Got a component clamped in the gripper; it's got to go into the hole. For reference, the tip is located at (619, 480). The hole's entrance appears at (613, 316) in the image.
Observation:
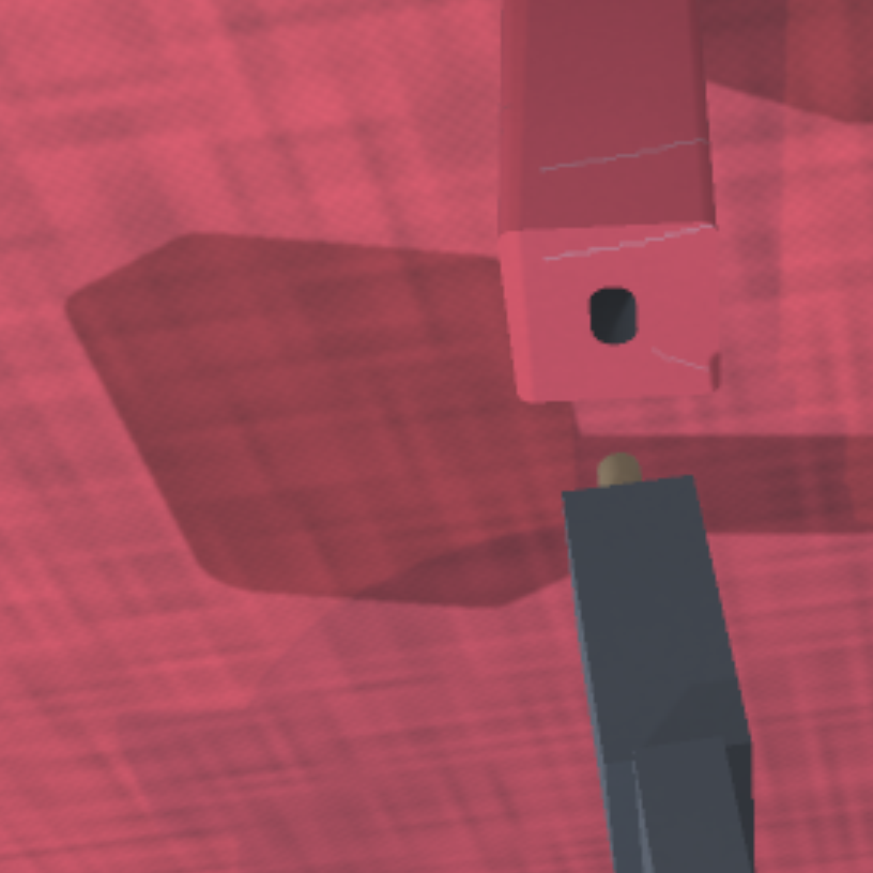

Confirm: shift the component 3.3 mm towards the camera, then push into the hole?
No. Tilt the component's tail end 6 degrees left and 6 degrees away from the camera, pivoting on its tip. Then make that move, and slide it straight in.
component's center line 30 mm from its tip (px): (688, 853)
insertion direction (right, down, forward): [-0.07, -0.76, 0.64]
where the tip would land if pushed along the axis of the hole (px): (615, 348)
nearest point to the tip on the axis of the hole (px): (617, 448)
